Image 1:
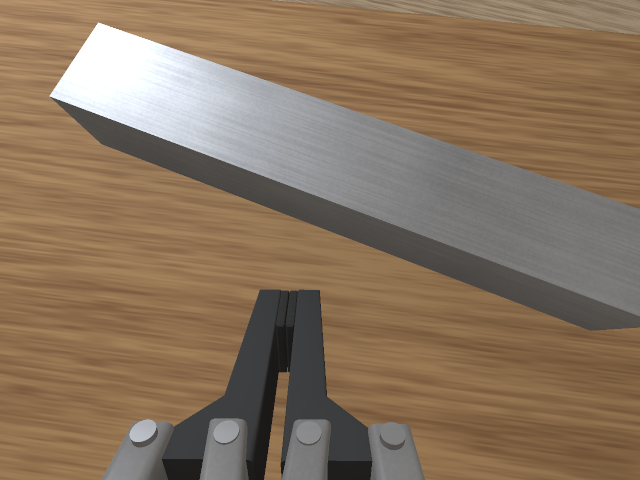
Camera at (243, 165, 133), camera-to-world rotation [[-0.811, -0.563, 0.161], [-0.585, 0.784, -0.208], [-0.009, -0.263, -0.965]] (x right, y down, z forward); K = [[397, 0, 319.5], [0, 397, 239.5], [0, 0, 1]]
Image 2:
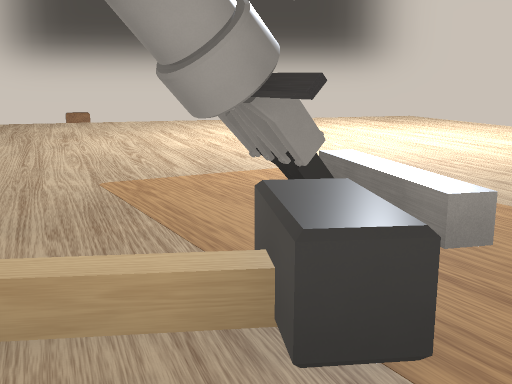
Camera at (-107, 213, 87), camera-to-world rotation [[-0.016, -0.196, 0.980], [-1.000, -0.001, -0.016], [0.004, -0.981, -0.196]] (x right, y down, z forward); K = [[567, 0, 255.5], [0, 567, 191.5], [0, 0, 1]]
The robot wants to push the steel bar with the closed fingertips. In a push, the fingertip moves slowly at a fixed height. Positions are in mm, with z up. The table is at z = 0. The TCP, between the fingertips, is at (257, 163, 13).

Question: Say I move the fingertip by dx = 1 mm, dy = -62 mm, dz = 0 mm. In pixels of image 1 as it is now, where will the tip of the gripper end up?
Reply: (401, 157)

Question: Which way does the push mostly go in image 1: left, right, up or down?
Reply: up

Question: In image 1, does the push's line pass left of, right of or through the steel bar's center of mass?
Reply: Right of it

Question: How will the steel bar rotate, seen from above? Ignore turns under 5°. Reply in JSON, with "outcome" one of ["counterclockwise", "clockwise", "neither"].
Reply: {"outcome": "counterclockwise"}

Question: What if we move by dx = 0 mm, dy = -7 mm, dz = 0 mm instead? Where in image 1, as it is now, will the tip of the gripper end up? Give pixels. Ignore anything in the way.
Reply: (303, 295)

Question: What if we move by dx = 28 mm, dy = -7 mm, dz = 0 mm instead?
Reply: (232, 242)

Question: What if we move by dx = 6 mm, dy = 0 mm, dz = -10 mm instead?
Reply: (278, 305)
